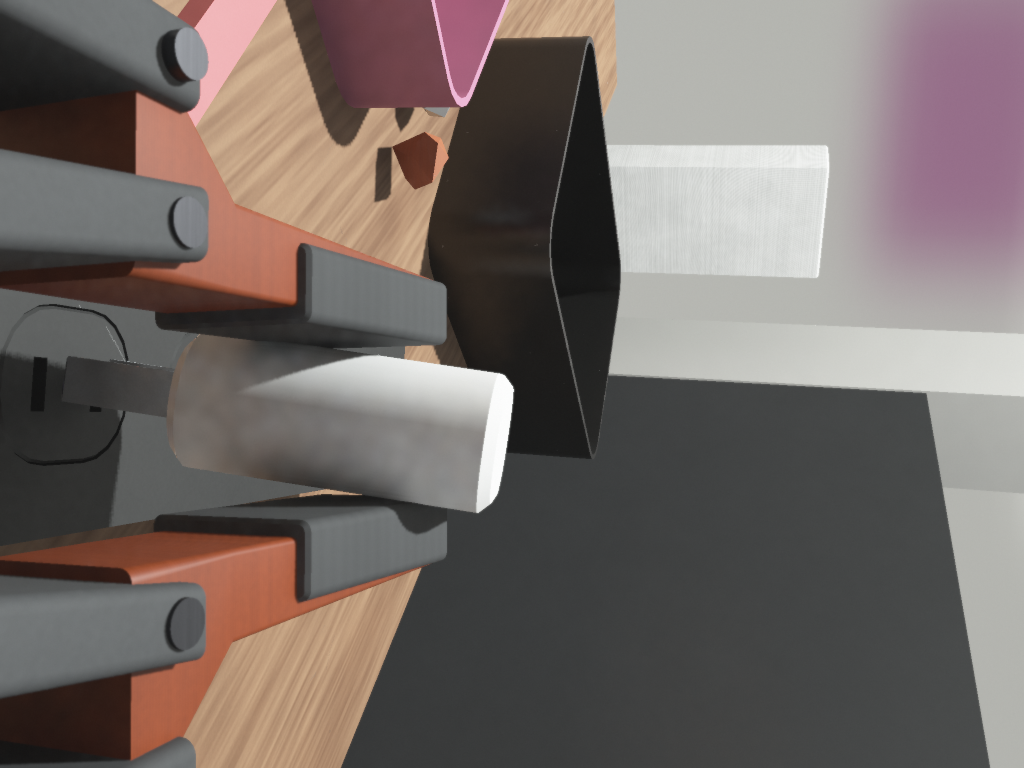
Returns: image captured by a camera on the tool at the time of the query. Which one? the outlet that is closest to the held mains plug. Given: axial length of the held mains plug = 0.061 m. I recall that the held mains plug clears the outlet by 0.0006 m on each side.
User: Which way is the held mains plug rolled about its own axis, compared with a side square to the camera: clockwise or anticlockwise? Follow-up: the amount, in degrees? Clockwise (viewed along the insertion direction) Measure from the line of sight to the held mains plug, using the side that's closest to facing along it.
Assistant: 3° anticlockwise
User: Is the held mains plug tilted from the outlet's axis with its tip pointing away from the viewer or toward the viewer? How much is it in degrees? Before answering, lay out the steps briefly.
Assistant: If it were straight, the held mains plug would be seen about 54° from end-on
It's seen about 64° from end-on
Its tail end leans 64 - 54 = 10° away from the viewer, so its tip points toward the viewer
Answer: 10° toward
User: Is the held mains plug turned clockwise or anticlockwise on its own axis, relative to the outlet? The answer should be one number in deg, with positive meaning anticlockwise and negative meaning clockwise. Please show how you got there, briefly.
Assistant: Across its tip, its midline runs from (83, 400) to (90, 357)
Matched to the outlet, that would run from (83, 400) to (90, 357)
So it's rolled about 0°
Answer: 0
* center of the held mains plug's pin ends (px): (86, 379)
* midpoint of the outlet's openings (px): (69, 385)
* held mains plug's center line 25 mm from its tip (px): (255, 404)
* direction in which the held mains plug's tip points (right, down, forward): [-0.99, -0.15, 0.05]
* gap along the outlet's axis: 2.9 mm
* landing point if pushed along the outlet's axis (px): (69, 377)
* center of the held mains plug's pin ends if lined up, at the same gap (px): (86, 386)
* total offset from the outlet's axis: 1.1 mm
